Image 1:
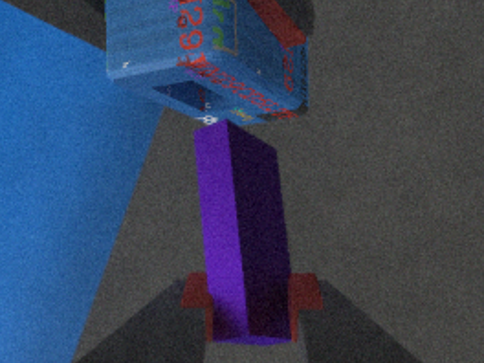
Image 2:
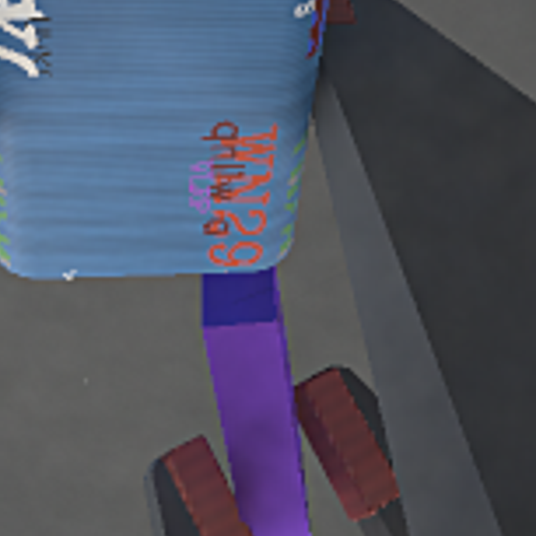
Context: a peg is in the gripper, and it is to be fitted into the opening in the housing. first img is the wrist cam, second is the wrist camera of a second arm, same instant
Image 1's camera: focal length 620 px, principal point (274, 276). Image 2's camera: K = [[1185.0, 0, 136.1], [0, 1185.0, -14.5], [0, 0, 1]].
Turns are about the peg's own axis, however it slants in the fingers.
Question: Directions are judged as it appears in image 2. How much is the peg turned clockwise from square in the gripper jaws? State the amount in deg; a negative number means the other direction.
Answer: 32
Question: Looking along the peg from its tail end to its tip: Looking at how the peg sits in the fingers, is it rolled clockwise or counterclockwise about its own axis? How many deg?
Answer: counterclockwise, 32°
